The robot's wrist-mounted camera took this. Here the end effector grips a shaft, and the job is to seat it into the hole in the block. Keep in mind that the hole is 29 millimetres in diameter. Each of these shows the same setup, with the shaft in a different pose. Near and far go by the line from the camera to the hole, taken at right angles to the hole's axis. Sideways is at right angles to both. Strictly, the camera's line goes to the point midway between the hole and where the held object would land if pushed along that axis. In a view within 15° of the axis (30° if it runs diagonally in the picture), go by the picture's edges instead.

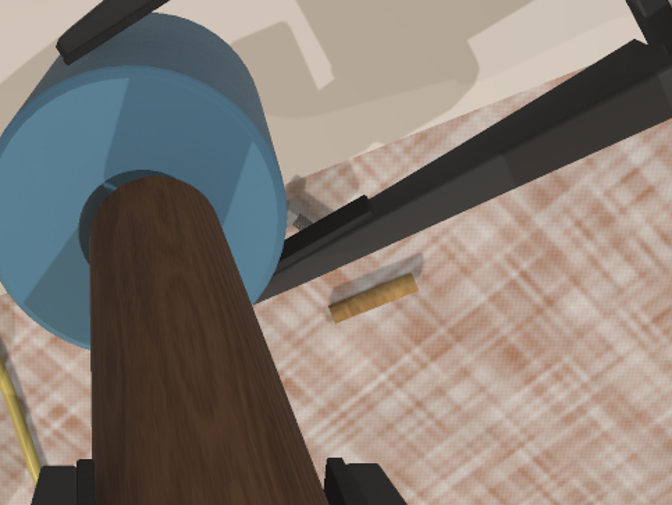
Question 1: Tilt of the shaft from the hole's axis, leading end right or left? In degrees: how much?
6° left

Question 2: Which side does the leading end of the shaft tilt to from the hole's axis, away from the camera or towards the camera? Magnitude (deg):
1° away

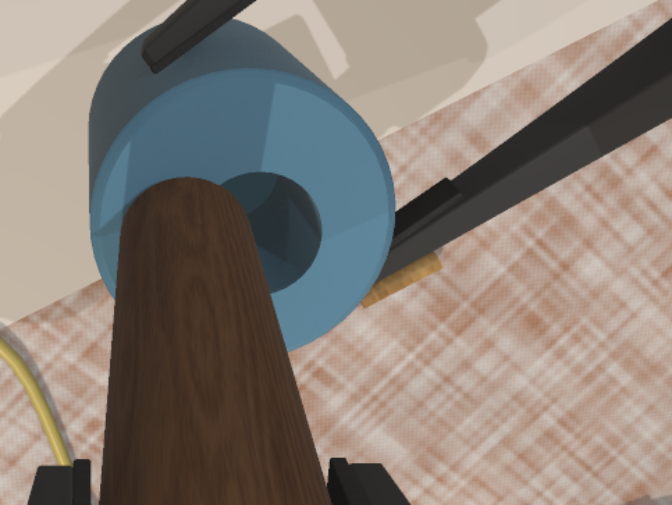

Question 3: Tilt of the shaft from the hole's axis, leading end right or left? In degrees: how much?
3° right

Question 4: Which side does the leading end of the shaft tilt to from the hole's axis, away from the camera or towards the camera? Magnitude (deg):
1° away

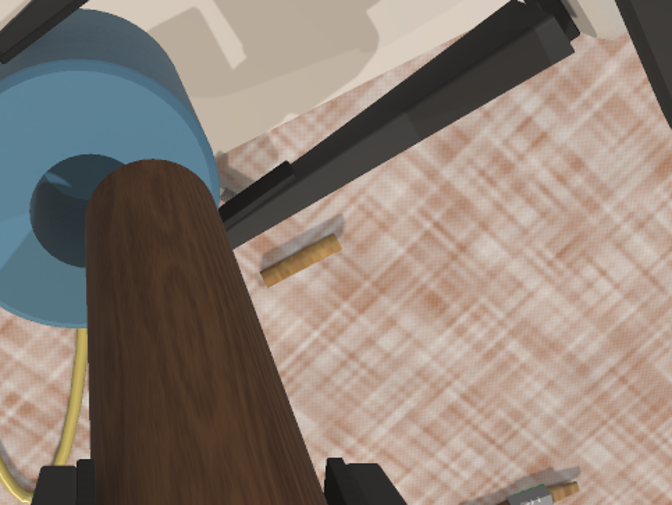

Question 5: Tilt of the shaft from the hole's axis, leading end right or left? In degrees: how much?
0°

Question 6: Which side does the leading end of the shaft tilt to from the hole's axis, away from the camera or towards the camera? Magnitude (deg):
2° towards

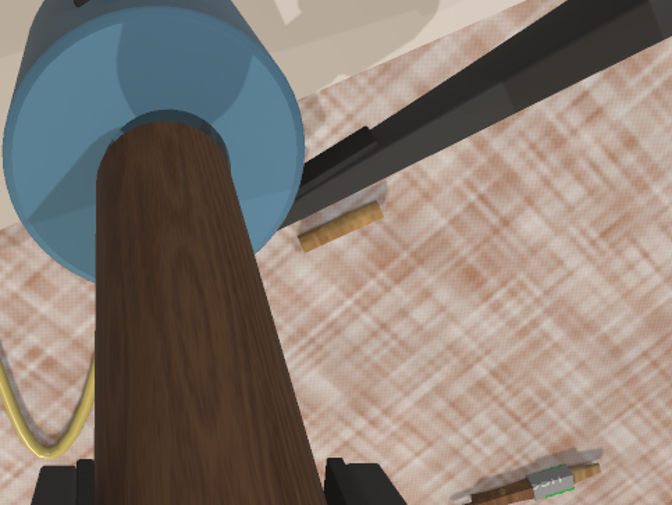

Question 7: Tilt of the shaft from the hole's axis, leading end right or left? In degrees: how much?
1° right

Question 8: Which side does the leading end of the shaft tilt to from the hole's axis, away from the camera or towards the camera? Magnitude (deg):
4° towards

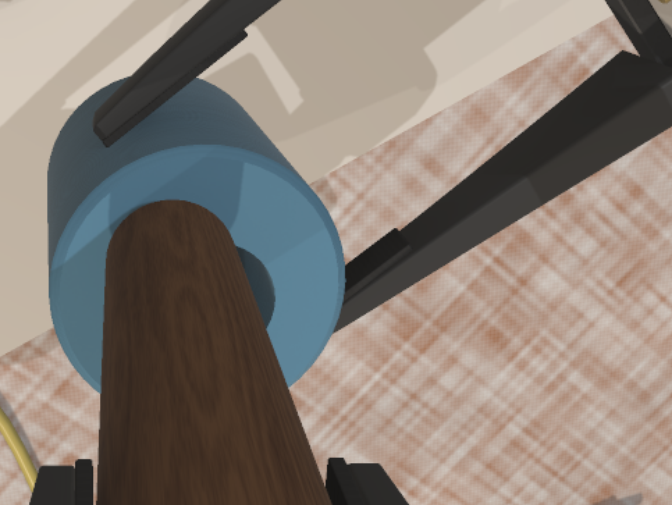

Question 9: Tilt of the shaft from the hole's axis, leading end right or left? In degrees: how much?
3° right

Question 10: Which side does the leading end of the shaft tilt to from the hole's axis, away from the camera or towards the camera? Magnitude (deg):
4° away

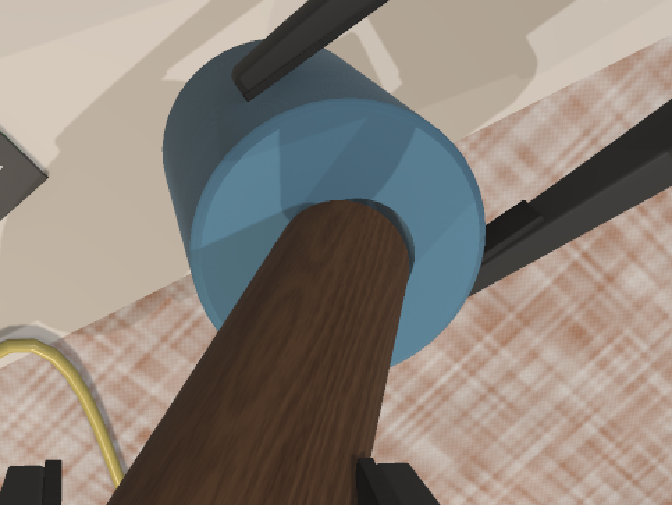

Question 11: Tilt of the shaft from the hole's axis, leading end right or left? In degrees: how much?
21° right

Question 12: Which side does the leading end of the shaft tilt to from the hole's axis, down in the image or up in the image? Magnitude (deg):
3° down

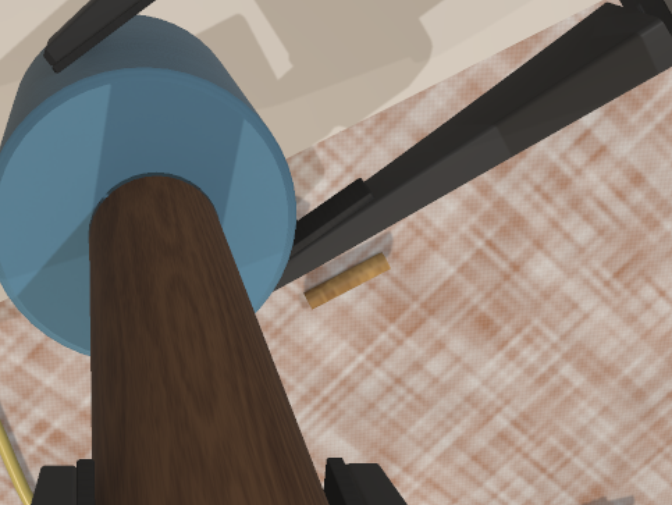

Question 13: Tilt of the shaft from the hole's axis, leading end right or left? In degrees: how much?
0°

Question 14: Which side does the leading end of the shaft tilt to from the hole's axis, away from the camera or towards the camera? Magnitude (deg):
0°

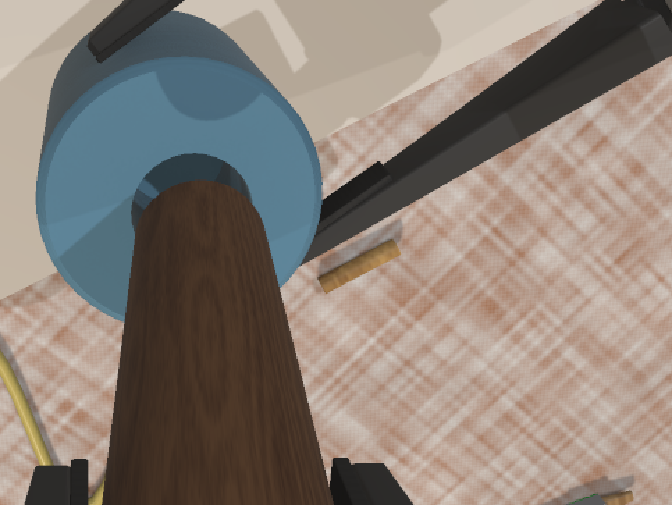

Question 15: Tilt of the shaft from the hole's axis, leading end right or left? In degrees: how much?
5° right

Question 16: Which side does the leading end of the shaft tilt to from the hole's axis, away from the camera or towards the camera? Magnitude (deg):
2° away
